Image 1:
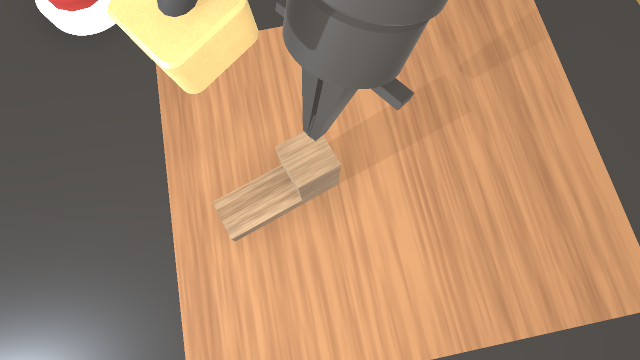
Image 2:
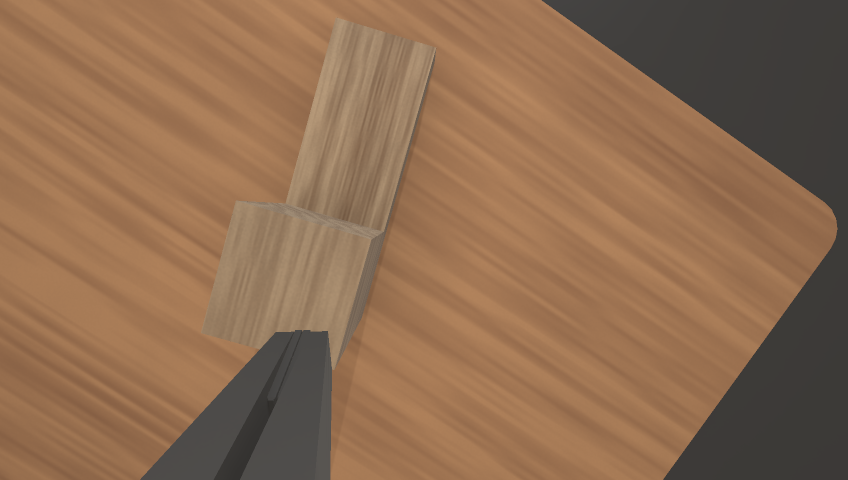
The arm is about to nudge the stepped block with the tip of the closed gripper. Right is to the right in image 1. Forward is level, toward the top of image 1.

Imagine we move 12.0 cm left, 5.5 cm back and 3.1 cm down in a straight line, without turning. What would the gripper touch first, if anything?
The stepped block
